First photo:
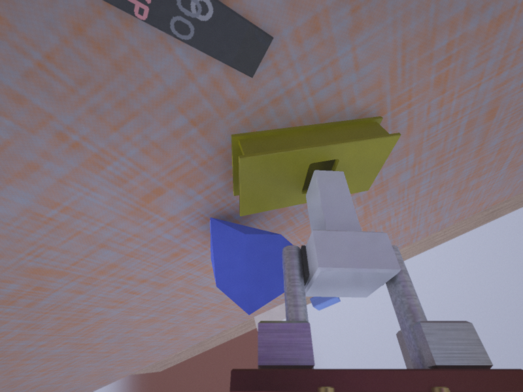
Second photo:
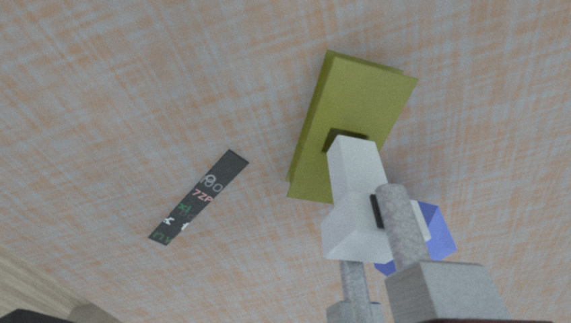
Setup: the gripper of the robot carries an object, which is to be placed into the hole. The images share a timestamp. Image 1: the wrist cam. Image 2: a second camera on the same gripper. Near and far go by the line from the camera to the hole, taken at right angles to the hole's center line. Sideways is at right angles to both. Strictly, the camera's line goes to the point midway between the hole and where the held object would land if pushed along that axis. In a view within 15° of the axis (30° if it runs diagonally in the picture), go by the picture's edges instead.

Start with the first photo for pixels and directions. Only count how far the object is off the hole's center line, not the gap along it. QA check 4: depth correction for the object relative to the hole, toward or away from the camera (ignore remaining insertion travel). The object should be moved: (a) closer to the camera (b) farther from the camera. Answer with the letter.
a
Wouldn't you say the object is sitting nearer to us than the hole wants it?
No
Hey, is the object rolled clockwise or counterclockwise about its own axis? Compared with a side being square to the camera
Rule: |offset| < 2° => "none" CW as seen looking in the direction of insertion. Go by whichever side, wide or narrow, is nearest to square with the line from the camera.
clockwise
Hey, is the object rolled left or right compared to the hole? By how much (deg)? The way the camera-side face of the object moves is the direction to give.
right, 0.3°
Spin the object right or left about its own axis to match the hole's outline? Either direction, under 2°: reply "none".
none
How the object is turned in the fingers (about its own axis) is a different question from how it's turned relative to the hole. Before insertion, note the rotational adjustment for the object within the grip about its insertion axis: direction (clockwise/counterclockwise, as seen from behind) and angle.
Counterclockwise, 3.8°
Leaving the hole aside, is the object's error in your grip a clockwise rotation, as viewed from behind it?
Yes
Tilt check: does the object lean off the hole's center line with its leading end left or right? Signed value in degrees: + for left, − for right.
-14.3
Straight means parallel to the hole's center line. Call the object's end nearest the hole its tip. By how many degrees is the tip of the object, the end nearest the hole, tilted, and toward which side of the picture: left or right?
14.3° to the right
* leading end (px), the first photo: (323, 185)
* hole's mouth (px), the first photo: (319, 177)
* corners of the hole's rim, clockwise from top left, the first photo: (310, 164), (338, 160), (327, 188), (302, 193)
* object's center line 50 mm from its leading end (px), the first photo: (342, 267)
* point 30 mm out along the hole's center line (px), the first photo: (345, 217)
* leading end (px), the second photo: (350, 148)
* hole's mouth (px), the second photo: (344, 144)
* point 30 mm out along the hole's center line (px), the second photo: (360, 176)
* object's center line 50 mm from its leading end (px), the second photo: (369, 231)
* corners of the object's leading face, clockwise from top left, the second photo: (337, 134), (375, 142), (361, 160), (326, 153)
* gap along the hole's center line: 4.8 mm
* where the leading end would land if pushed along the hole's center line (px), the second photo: (348, 144)
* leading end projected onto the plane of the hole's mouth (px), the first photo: (320, 179)
